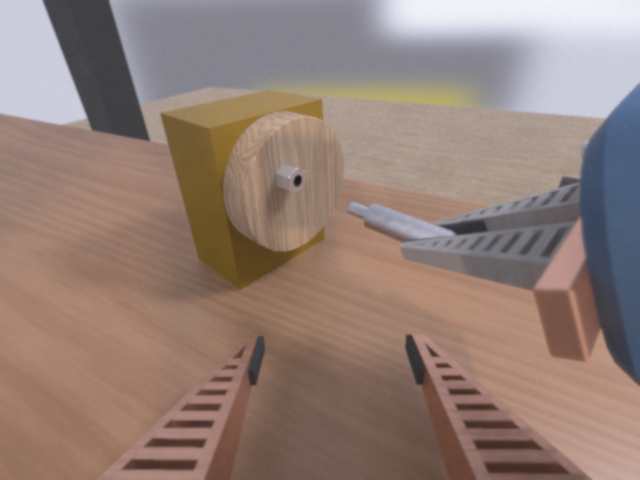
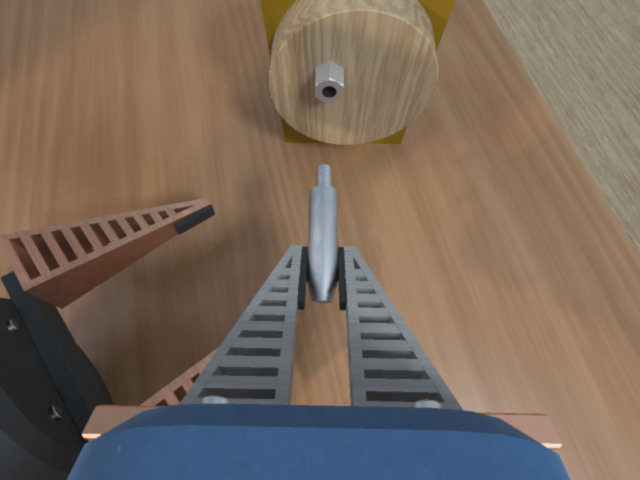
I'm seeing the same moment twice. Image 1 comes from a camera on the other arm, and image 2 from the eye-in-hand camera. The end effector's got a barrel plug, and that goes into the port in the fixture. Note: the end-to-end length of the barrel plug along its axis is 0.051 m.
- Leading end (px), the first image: (350, 207)
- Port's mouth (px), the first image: (297, 180)
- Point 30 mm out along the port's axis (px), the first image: (345, 198)
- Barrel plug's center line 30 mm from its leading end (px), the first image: (412, 231)
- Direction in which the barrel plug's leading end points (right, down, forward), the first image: [-0.72, -0.37, 0.59]
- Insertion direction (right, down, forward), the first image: [-0.72, -0.37, 0.59]
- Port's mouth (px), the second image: (329, 91)
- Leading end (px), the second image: (324, 166)
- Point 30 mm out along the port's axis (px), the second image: (328, 154)
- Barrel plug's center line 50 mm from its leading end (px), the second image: (322, 299)
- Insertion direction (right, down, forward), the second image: [0.02, -0.94, 0.34]
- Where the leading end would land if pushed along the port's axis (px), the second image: (325, 96)
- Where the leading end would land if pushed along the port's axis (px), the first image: (295, 186)
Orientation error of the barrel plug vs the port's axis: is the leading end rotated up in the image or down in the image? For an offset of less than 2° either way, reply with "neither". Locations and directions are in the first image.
neither
